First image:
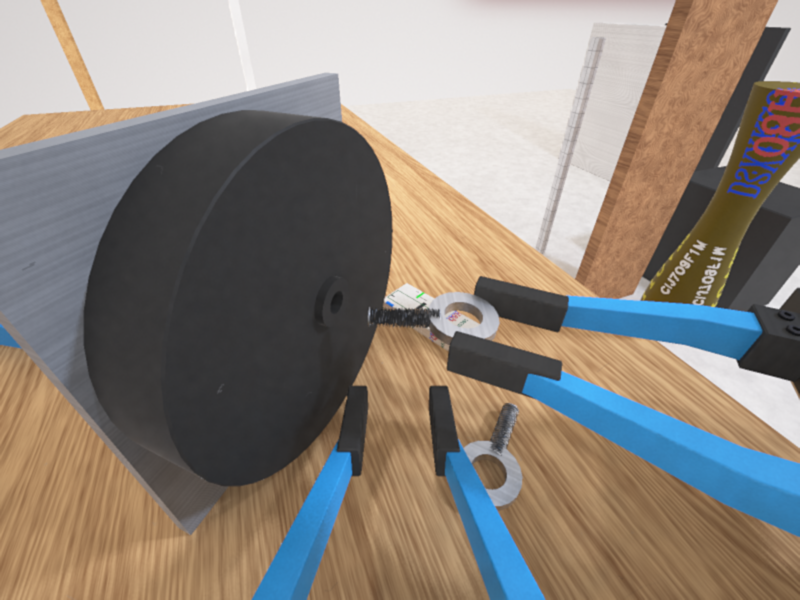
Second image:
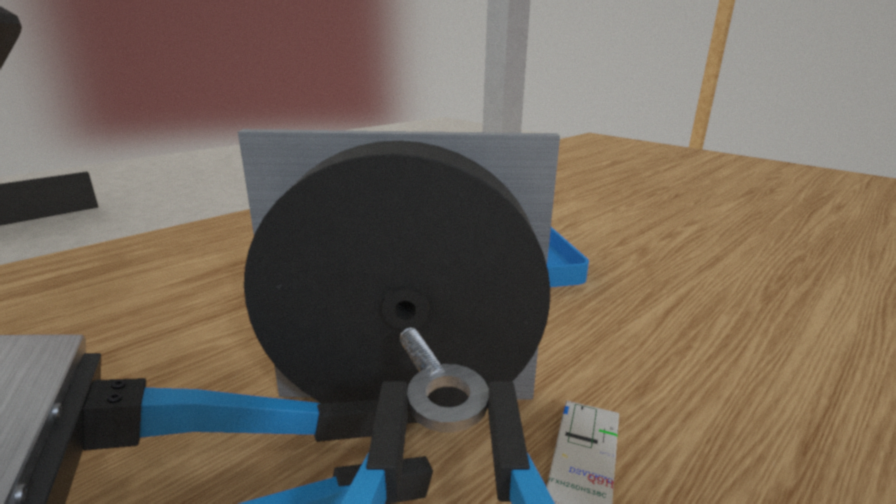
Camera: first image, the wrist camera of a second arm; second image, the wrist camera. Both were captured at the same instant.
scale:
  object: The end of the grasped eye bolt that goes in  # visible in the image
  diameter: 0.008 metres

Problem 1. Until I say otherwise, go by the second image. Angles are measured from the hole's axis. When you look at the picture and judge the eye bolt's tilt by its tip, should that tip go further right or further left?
The tip should go further right.
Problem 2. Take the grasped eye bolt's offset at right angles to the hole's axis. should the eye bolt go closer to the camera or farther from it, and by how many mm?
closer to the camera, 4.3 mm
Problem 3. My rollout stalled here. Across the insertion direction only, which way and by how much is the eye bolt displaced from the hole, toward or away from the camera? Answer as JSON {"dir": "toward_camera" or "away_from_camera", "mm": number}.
{"dir": "away_from_camera", "mm": 4.3}
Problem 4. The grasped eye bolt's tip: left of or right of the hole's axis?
right
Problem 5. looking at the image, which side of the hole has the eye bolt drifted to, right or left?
right
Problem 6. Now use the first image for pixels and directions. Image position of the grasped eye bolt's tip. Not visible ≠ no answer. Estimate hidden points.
[368, 316]
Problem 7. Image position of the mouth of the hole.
[336, 302]
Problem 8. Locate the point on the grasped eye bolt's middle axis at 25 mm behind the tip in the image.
[433, 318]
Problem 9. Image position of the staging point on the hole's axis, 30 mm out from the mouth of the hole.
[410, 324]
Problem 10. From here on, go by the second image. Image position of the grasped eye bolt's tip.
[408, 335]
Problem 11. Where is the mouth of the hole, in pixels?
[405, 310]
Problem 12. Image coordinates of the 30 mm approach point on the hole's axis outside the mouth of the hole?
[398, 352]
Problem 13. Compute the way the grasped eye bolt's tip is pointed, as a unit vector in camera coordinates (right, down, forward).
[-0.43, -0.42, 0.80]
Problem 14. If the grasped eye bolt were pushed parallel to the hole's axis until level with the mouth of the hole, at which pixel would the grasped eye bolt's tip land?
[410, 319]
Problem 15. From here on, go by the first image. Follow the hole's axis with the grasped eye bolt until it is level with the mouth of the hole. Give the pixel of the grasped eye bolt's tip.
[340, 308]
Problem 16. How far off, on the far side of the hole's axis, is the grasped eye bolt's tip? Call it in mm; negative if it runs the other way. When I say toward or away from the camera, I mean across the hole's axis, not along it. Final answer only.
+4.8
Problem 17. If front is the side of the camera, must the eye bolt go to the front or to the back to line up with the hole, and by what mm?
To the front, 4.8 mm.
